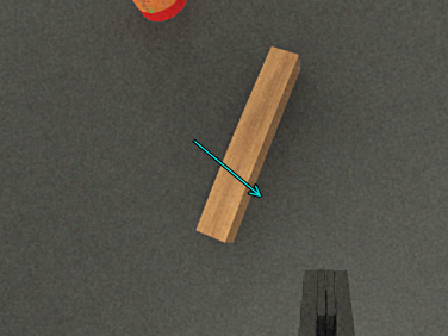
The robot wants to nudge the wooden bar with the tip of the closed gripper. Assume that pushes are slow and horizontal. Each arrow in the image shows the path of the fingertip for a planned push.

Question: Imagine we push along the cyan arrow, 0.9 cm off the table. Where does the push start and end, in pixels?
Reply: From (194, 141) to (259, 195)

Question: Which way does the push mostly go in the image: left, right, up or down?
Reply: right

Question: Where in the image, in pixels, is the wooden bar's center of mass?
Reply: (251, 143)

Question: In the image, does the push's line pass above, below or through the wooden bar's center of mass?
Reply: Below it

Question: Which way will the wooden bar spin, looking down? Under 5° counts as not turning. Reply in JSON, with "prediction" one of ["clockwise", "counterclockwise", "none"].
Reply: {"prediction": "counterclockwise"}
